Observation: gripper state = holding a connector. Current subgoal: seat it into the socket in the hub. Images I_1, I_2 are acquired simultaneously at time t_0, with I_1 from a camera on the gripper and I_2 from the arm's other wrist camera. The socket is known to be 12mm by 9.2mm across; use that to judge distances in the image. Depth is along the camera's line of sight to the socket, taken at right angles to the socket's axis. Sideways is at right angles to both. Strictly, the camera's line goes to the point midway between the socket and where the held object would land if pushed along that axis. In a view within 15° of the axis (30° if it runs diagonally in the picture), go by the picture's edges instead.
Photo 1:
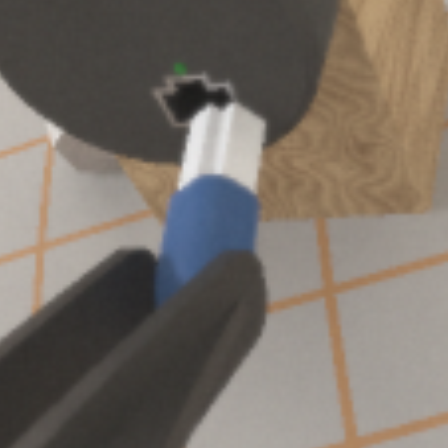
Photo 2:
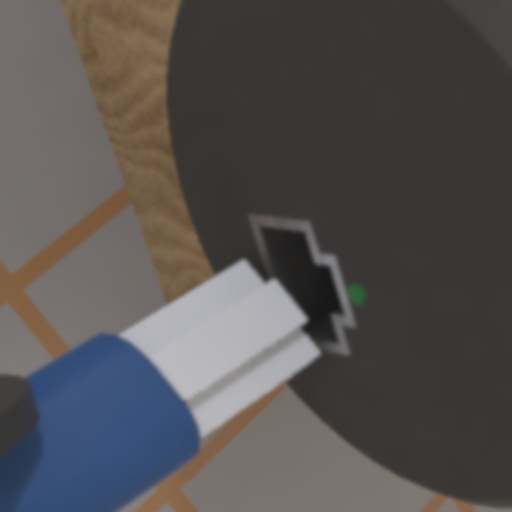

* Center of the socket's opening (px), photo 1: x=200, y=105
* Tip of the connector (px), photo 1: x=228, y=127
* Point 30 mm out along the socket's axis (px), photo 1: x=150, y=264
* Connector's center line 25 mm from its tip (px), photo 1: x=206, y=257
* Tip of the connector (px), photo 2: x=271, y=316
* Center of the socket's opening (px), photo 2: x=300, y=284
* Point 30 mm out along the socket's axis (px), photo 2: x=13, y=425
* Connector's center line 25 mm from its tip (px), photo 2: x=52, y=458
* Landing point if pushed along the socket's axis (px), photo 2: x=280, y=312
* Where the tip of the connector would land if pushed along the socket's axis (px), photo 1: x=229, y=122

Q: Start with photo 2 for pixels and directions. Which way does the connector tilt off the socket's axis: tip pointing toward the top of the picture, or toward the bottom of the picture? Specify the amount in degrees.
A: Up, 6°

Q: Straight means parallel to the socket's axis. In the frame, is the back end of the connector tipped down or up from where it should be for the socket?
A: down

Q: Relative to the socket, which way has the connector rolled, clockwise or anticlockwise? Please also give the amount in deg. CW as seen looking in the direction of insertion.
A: Anticlockwise, 30°

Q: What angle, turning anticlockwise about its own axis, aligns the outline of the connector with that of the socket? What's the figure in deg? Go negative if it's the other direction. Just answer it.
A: -30

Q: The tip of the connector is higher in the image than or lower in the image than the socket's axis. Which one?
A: Lower

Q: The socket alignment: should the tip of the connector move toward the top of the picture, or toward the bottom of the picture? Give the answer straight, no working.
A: Up

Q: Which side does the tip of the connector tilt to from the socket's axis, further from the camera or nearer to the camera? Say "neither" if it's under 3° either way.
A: neither

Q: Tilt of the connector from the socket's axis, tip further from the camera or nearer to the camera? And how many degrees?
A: Nearer, 2°

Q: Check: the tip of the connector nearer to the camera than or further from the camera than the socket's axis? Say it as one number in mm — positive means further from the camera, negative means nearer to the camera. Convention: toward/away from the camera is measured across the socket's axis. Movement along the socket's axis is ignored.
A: 5

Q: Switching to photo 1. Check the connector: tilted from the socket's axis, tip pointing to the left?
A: Yes

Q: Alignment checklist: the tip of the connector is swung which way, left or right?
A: left
